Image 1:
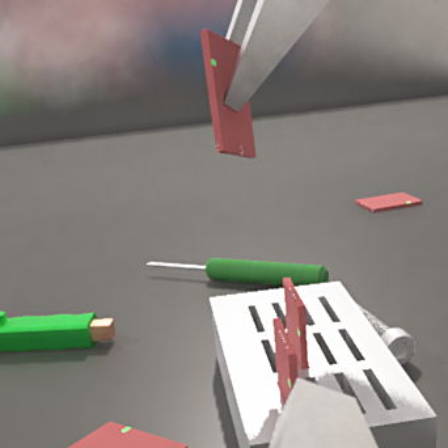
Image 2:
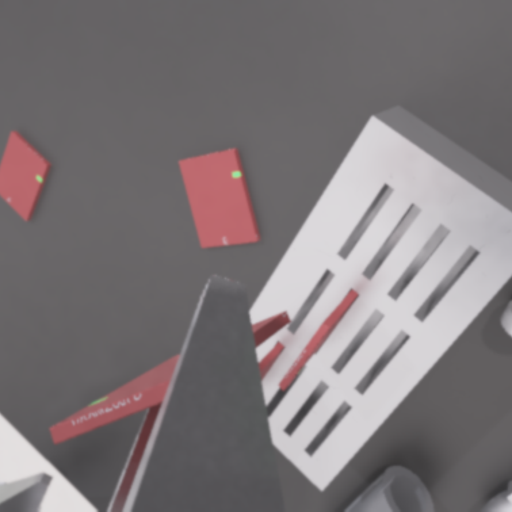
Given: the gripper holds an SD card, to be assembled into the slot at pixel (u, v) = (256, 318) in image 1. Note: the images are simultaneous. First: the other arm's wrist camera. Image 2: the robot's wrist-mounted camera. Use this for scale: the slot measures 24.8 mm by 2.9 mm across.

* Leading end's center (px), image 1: [237, 155]
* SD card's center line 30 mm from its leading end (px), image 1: [223, 46]
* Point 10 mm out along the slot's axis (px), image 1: [253, 289]
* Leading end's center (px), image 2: [230, 339]
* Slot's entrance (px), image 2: [364, 223]
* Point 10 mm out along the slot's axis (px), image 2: [350, 235]
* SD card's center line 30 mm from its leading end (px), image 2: [134, 401]
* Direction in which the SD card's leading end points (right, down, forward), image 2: [0.31, 0.08, 0.95]
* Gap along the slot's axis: 54 mm
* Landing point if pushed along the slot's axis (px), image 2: [344, 239]
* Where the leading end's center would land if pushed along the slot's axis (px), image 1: [254, 327]
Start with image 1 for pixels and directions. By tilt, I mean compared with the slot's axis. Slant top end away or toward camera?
toward
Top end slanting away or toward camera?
away
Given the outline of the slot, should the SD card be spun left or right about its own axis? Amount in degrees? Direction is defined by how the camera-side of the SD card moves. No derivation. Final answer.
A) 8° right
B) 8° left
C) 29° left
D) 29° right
D
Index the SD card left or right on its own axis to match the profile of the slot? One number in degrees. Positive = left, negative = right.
-29
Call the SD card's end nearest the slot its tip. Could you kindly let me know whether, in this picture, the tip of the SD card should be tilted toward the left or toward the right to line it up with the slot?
The tip should be tilted toward the left.
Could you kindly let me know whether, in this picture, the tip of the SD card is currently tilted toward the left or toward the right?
The tip is tilted toward the right.
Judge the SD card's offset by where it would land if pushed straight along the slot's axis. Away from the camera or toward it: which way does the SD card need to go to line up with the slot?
away
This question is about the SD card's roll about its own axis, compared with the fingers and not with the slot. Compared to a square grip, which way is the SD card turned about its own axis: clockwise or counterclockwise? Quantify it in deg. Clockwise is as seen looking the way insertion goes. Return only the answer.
Clockwise, 29°
